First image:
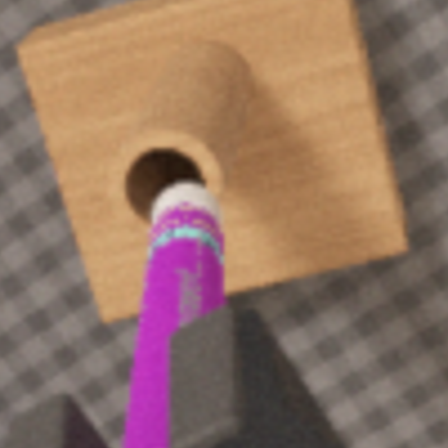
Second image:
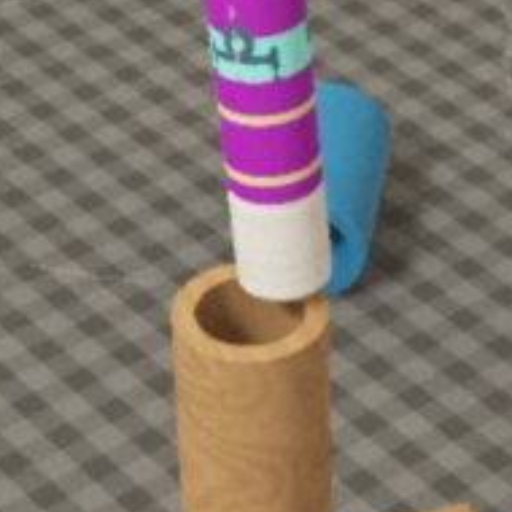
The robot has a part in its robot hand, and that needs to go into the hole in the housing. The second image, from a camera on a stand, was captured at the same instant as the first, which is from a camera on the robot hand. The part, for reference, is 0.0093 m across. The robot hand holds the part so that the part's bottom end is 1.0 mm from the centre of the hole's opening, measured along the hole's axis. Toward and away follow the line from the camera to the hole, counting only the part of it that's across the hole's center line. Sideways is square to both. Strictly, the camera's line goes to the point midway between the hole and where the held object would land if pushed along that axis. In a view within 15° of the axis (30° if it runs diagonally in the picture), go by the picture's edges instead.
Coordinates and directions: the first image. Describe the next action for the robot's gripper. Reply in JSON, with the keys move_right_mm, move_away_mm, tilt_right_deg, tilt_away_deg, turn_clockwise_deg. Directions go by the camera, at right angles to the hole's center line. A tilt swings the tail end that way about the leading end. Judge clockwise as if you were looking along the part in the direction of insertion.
{"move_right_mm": -4.3, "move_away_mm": -2.3, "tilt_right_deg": -4, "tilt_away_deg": 5, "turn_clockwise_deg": 0}
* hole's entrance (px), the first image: [164, 187]
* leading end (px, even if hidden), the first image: [187, 217]
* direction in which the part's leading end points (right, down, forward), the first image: [0.02, -0.37, 0.93]
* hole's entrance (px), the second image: [250, 310]
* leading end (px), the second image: [286, 281]
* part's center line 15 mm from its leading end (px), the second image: [272, 151]
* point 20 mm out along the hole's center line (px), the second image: [244, 145]
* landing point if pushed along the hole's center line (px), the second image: [286, 288]
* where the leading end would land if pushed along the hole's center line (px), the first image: [188, 215]
